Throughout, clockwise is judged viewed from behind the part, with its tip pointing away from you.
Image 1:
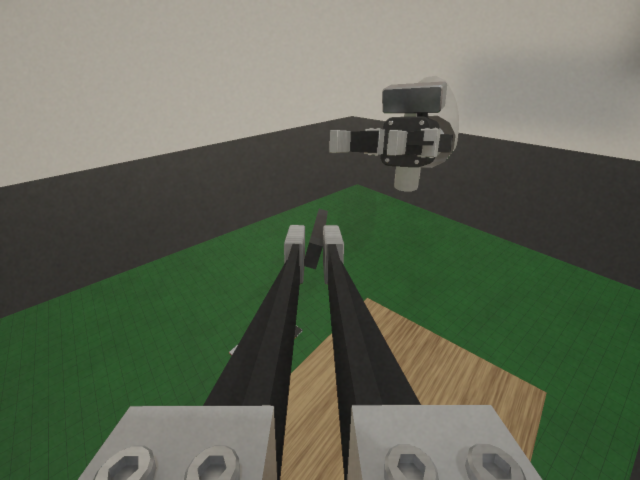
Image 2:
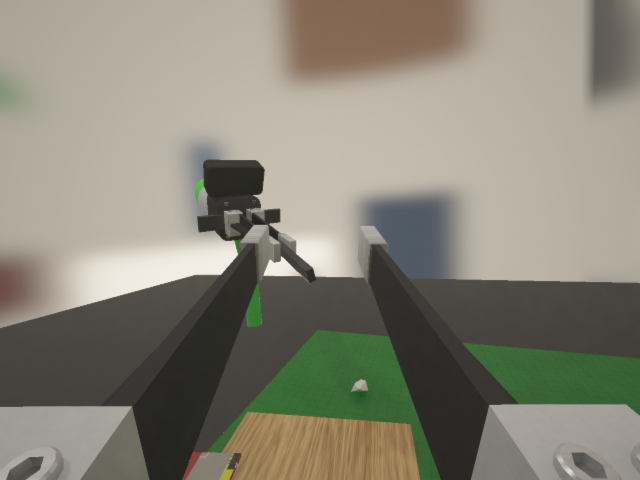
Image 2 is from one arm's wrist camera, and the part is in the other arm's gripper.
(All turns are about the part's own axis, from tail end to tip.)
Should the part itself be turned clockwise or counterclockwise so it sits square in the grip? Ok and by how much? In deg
15° counterclockwise

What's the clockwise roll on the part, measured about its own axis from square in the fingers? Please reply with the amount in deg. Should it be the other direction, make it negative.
15
